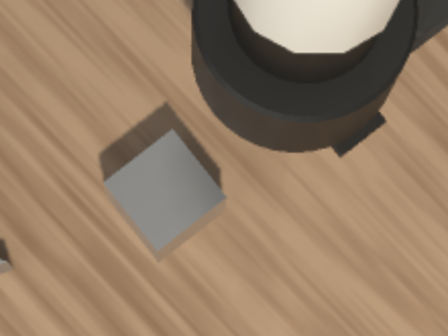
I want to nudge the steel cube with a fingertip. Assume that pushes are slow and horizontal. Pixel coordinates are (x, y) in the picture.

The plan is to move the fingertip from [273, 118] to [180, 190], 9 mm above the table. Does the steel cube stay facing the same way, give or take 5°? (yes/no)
yes
